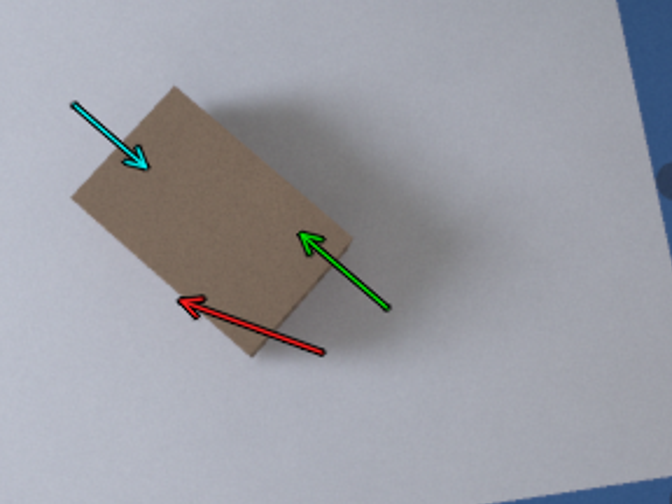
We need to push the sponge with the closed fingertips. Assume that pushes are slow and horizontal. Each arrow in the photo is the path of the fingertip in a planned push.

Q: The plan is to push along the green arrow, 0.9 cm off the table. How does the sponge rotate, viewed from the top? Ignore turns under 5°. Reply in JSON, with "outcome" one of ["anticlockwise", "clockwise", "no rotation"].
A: {"outcome": "anticlockwise"}
